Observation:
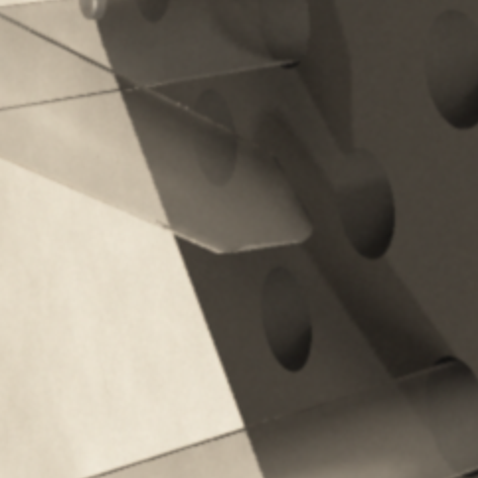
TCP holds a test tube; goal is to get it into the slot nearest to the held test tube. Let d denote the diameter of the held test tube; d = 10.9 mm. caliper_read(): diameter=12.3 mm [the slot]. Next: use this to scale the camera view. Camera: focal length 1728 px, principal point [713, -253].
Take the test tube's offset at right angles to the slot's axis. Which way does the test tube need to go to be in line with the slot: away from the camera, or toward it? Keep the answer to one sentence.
It needs to go away from the camera.
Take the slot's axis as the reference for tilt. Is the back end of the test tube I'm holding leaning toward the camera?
Yes.
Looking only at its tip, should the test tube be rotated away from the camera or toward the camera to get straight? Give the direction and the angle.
Toward the camera, 23°
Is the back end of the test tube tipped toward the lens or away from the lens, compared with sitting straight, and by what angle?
Toward the lens, 23°
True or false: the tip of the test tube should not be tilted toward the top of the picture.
False
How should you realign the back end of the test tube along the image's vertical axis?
Tilt it down
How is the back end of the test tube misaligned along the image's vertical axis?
Tilted up
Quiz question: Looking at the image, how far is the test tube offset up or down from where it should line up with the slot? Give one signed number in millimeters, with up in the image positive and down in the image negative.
-1.1 mm
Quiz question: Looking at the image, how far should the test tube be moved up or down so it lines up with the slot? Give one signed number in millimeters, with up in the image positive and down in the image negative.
+1.1 mm
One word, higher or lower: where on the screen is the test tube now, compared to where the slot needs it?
lower
